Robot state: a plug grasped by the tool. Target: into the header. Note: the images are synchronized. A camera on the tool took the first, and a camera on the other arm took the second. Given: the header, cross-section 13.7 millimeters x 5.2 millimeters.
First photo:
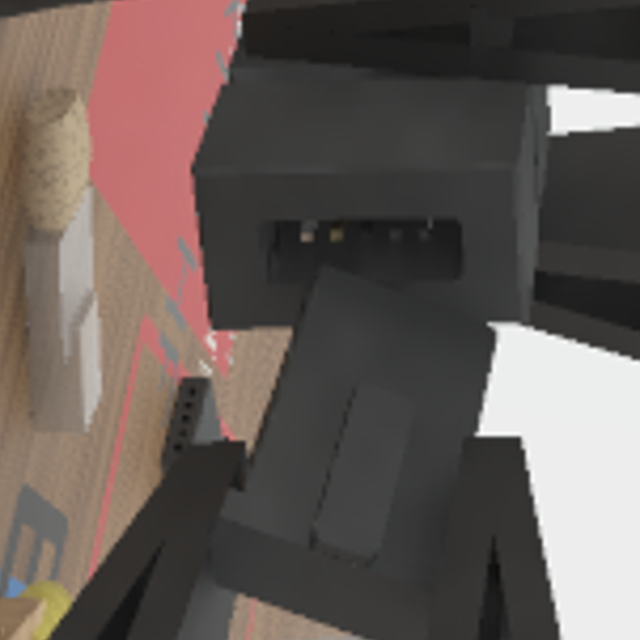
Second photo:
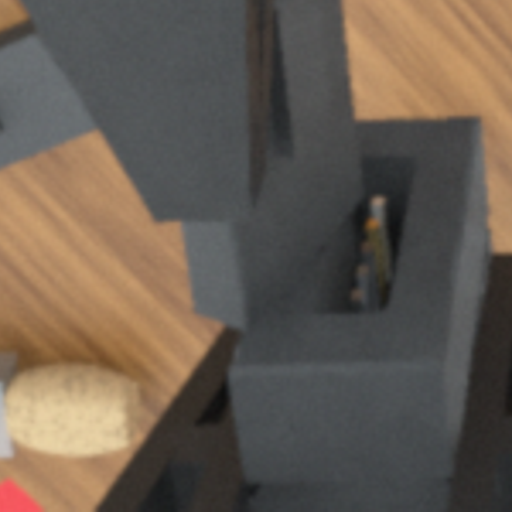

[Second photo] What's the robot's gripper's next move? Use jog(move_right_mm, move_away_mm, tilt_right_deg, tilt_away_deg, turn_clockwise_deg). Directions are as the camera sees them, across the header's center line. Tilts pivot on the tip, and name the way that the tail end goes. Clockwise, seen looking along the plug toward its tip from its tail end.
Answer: jog(5.5, 0.8, -1, -3, -24)
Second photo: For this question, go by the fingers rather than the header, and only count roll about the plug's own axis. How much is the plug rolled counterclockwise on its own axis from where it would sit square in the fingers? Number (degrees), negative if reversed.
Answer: -24
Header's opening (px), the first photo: x=361, y=250
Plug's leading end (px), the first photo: x=400, y=317
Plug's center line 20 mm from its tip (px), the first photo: x=330, y=568
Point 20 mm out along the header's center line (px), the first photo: x=305, y=491
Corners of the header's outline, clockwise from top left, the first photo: x=256, y=220, x=460, y=217, x=465, y=280, x=263, y=284
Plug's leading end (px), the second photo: x=282, y=253
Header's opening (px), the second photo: x=366, y=229
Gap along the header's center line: 0.5 mm
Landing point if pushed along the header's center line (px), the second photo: x=283, y=259
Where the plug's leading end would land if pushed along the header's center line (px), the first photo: x=401, y=312
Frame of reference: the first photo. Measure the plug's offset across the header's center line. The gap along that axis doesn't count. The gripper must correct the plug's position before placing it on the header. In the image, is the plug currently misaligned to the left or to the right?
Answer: To the right
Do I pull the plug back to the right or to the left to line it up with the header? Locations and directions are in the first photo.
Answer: left
